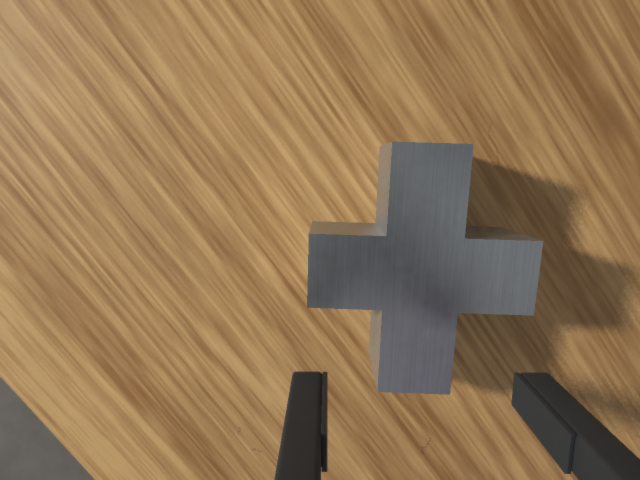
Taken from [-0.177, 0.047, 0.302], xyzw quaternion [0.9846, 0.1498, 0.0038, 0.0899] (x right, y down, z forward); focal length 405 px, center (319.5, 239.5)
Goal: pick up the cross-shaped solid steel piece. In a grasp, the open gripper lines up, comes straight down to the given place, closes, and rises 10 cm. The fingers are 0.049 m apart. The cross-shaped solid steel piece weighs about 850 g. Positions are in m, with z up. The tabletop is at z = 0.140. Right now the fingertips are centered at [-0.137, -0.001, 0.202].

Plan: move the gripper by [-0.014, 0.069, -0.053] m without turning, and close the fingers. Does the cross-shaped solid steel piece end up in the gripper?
No

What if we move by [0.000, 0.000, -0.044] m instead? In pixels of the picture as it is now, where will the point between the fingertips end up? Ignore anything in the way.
[393, 324]

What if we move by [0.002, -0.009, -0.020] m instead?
[402, 379]
